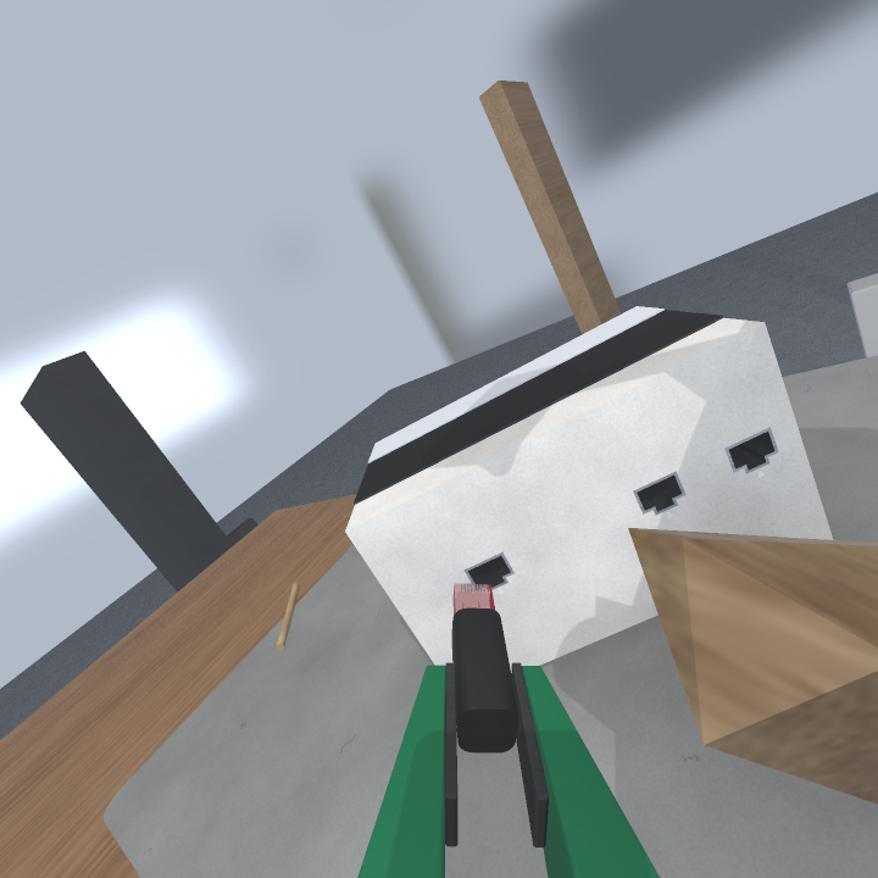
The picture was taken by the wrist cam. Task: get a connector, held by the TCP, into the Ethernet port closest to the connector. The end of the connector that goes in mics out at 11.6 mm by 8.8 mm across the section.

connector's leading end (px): (471, 591)
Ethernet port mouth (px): (489, 571)
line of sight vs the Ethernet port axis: 34 deg
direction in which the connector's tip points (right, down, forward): [-0.01, -0.38, 0.93]
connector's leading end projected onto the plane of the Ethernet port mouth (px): (470, 582)

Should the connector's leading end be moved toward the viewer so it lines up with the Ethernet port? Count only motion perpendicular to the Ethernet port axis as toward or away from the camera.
yes

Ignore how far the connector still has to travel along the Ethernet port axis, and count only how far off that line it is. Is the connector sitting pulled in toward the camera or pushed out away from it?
Pushed out away from the camera, 2.9 mm.

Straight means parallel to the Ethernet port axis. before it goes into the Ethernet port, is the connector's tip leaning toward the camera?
yes

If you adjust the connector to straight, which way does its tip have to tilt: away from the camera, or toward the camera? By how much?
Away from the camera, 5 degrees

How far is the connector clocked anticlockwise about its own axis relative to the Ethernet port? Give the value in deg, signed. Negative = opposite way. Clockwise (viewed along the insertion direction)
-31

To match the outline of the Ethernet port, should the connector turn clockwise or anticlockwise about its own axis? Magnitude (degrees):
anticlockwise, 31 deg

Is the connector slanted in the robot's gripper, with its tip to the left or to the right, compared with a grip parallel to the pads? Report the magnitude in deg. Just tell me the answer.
left, 2 deg
